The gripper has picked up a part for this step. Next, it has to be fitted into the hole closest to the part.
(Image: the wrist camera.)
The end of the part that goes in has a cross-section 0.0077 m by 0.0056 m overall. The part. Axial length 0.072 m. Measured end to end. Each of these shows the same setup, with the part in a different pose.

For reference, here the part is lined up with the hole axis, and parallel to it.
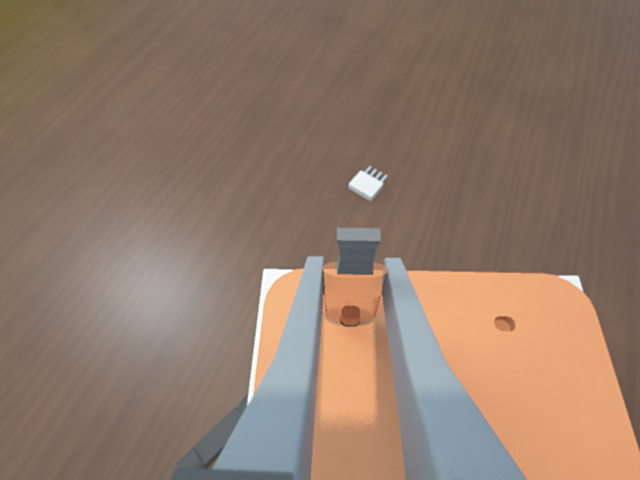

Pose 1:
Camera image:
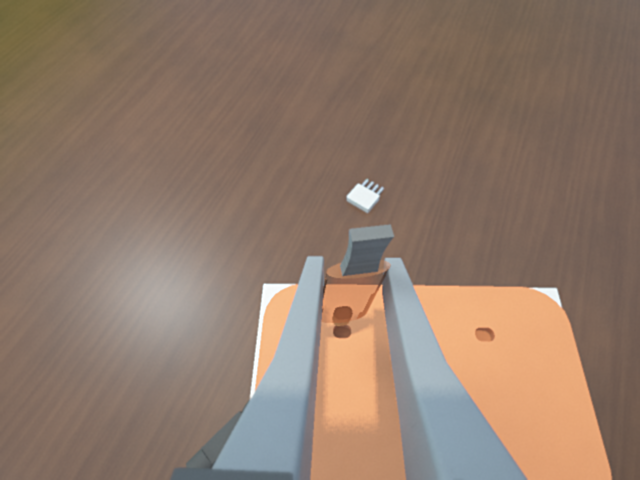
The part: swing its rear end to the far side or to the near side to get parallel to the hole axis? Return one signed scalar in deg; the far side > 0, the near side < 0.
-0.6
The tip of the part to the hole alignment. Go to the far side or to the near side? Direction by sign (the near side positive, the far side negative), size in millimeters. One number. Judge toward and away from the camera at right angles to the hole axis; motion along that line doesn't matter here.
0
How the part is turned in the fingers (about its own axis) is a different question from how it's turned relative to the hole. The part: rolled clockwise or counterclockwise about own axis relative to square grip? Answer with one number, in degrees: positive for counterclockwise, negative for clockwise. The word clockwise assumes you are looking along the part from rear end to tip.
+11.9

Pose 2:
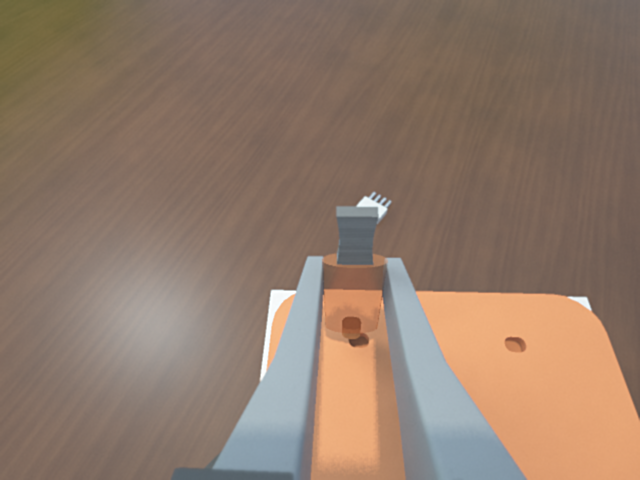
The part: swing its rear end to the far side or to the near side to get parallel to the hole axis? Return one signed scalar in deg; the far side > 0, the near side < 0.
-6.5
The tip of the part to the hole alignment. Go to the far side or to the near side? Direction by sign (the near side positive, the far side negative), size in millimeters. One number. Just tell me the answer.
0
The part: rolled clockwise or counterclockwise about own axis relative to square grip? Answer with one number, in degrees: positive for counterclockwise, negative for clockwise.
0.0

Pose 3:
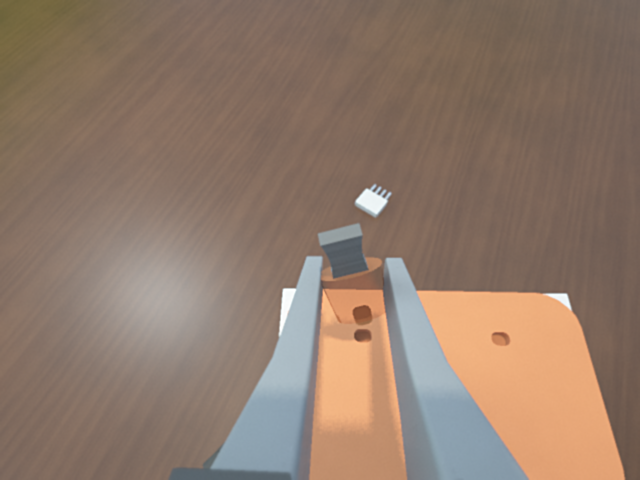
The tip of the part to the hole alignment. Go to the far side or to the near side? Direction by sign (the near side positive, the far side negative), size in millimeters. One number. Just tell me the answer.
0
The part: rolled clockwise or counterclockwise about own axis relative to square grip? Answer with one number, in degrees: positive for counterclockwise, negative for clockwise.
+12.6

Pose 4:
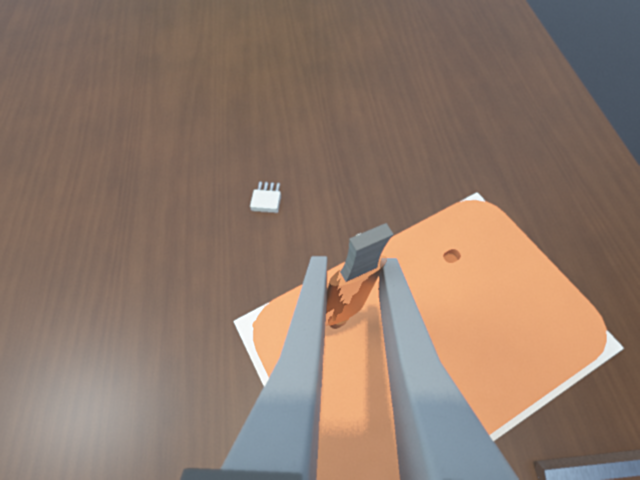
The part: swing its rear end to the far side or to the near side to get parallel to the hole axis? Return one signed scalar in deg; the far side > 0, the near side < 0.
+0.4
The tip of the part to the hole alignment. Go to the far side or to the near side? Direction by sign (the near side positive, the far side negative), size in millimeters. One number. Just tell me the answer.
-2
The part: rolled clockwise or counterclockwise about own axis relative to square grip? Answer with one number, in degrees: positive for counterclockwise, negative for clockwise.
+29.3
